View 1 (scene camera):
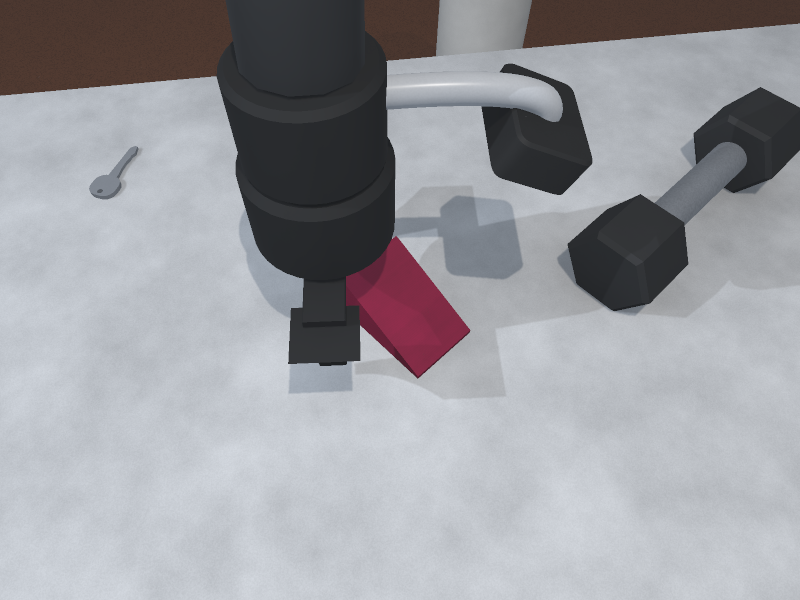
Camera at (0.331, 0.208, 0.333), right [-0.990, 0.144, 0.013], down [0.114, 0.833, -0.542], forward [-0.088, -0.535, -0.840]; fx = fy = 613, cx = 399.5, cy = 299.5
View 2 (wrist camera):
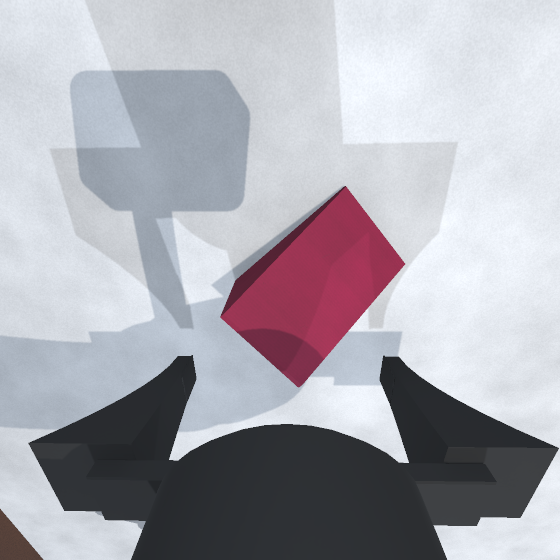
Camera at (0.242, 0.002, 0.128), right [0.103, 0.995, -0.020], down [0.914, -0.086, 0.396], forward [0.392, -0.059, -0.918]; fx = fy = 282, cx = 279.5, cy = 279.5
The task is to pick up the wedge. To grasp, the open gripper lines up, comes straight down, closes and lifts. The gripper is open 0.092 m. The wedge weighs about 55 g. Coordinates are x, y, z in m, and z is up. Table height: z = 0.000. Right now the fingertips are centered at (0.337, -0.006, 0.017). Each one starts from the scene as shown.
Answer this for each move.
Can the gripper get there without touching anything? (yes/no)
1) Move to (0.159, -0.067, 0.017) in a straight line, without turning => no
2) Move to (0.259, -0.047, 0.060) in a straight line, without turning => yes
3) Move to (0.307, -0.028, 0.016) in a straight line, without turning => no
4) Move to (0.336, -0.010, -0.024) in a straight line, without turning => no
